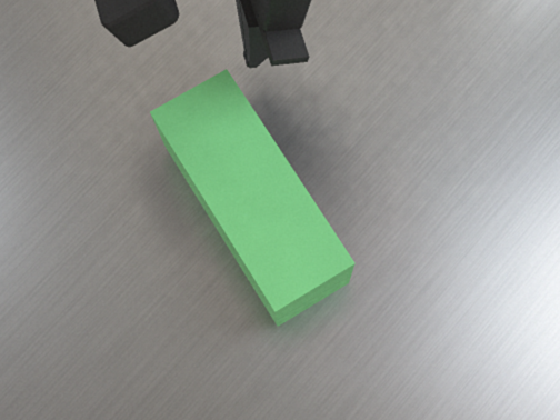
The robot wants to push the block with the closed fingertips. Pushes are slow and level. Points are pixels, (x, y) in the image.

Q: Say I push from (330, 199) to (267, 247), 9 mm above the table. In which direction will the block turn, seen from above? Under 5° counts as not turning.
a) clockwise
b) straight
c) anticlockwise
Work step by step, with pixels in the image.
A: In the image, it goes mostly left.
The center of mass is at (252, 200). Projected to the push's height, it's at (254, 209).
The push's line passes below the center of mass.
Pushing left, below the center of mass, turns it clockwise.
Answer: a
